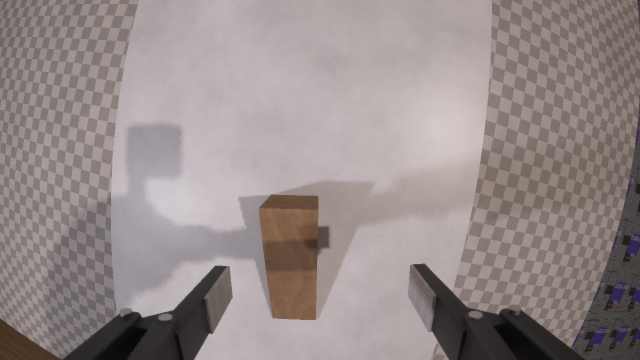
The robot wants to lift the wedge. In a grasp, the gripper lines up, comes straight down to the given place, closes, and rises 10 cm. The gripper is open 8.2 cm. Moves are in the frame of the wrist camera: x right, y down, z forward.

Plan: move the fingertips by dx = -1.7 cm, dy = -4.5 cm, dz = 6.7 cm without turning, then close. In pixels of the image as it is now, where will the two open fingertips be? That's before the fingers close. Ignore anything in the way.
(232, 183) and (357, 182)

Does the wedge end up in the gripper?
No.

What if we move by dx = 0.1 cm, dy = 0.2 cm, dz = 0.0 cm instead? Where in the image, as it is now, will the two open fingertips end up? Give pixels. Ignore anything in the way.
(233, 285) and (410, 283)

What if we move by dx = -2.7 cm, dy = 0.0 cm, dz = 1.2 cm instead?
(187, 271) and (348, 274)

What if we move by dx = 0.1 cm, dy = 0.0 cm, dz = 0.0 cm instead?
(232, 282) and (410, 280)

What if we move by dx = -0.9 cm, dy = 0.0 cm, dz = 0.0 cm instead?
(213, 280) and (390, 281)
